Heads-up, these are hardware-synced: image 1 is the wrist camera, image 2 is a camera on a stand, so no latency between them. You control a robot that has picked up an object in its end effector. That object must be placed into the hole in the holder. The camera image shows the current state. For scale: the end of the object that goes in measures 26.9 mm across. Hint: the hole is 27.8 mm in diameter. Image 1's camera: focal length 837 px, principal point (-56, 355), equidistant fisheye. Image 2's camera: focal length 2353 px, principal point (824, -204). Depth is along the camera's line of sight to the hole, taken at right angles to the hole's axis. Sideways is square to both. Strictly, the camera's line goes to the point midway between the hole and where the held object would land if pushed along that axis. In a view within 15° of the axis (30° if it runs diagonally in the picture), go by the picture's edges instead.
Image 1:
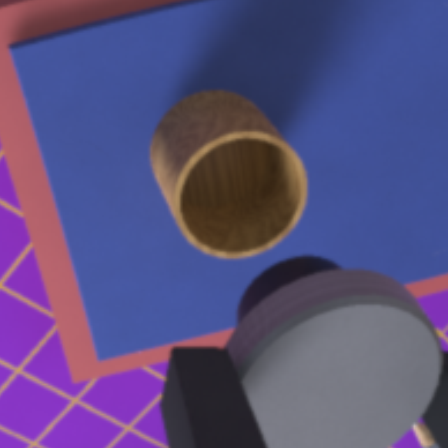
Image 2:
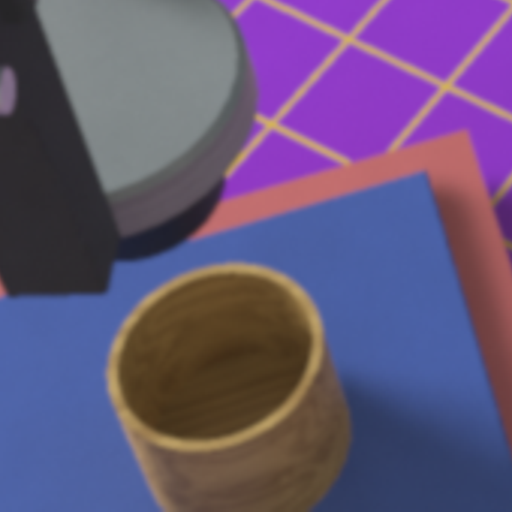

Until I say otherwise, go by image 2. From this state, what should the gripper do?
Shift the object 1.6 mm to the right and 1.6 mm toward the viewer. Then guide it straight in.
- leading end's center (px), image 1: (295, 309)
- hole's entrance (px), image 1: (241, 197)
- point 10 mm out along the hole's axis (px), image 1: (255, 219)
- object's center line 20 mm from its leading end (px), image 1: (332, 382)
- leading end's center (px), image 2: (140, 190)
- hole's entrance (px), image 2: (215, 354)
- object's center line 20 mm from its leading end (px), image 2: (100, 97)
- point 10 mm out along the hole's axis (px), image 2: (201, 316)
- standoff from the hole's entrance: 39.4 mm
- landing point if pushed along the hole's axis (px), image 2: (201, 350)
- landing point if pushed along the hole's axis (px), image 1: (236, 205)
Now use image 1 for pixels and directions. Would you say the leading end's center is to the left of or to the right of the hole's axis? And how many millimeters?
left, 1.9 mm
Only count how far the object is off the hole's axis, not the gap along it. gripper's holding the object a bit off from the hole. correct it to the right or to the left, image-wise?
to the right
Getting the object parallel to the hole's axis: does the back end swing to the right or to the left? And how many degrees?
right, 1°
